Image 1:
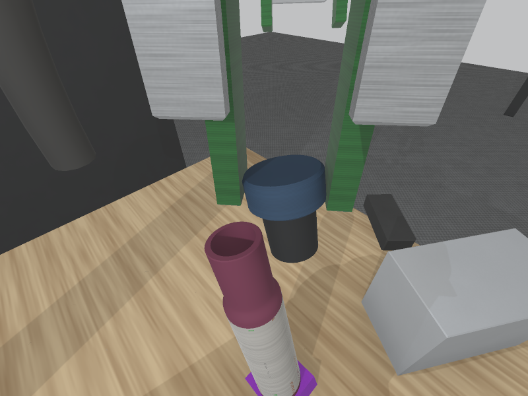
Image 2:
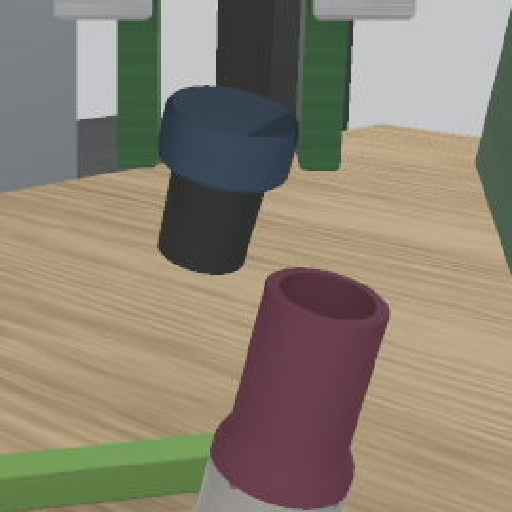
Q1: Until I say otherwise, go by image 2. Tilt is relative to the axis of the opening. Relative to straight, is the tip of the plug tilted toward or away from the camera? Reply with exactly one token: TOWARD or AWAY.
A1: AWAY
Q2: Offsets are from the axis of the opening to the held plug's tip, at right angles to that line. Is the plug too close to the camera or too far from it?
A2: Too far
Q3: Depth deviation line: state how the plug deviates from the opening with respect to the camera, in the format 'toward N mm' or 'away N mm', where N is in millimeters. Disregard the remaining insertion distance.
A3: away 3.9 mm
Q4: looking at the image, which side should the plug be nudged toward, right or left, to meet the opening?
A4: right
